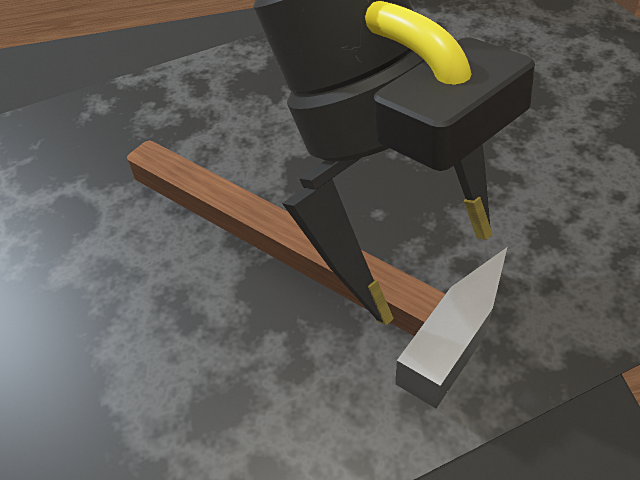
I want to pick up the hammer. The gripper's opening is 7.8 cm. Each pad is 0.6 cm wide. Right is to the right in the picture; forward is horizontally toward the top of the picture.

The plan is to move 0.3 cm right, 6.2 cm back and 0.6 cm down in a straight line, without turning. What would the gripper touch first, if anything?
The hammer
